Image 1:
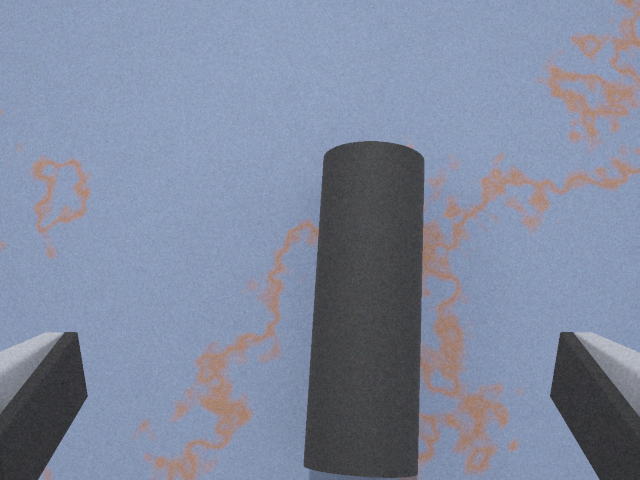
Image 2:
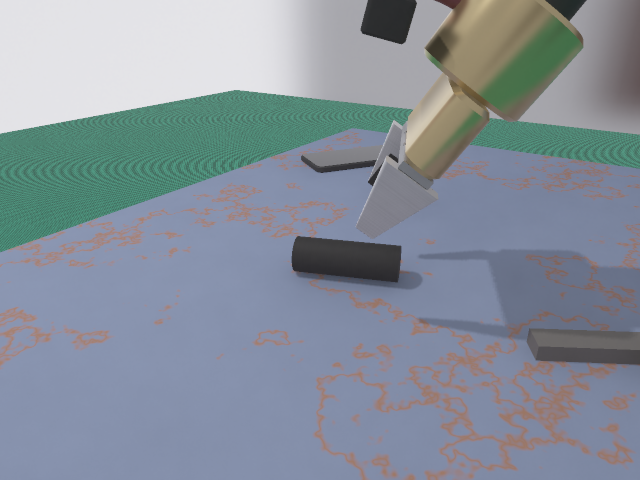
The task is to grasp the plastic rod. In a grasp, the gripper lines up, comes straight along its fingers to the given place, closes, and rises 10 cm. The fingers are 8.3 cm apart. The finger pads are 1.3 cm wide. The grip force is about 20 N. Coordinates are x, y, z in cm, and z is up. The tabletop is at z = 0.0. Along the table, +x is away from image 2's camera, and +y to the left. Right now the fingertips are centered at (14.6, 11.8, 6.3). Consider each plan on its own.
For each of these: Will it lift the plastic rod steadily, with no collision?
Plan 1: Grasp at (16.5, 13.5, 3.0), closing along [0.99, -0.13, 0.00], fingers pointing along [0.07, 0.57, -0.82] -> No
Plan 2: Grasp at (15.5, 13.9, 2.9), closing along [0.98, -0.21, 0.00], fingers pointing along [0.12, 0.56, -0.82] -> No
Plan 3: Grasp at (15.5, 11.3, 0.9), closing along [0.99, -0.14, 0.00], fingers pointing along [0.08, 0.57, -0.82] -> Yes
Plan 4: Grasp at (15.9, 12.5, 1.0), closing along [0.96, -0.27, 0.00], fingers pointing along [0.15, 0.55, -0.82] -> Yes
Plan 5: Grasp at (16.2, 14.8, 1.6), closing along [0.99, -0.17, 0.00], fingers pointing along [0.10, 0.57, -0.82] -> Yes
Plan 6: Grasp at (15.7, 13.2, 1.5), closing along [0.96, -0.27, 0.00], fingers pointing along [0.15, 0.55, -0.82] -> Yes
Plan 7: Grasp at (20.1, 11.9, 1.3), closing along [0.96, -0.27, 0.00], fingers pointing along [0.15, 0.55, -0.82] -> No
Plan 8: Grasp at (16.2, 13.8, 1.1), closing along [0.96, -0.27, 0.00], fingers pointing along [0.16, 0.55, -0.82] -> Yes
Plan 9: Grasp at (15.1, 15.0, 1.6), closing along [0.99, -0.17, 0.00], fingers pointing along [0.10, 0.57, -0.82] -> Yes
